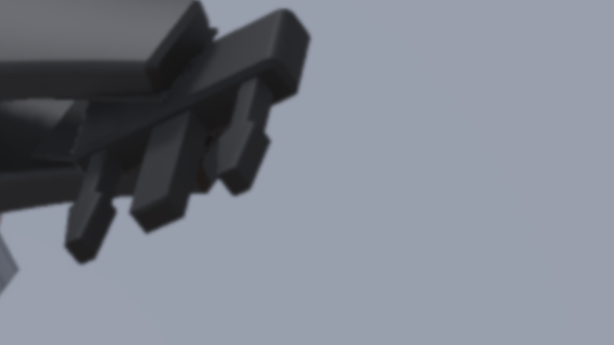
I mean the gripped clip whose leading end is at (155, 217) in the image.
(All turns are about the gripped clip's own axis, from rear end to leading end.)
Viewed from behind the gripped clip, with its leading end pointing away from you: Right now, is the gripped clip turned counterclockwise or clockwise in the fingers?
Clockwise

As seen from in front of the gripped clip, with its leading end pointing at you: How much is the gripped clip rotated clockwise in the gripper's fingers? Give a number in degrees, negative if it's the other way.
-13

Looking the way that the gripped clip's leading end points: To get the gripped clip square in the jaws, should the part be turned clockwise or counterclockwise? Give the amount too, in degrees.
13° counterclockwise

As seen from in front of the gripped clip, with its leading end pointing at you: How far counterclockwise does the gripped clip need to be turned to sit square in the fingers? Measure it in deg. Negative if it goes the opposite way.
-13
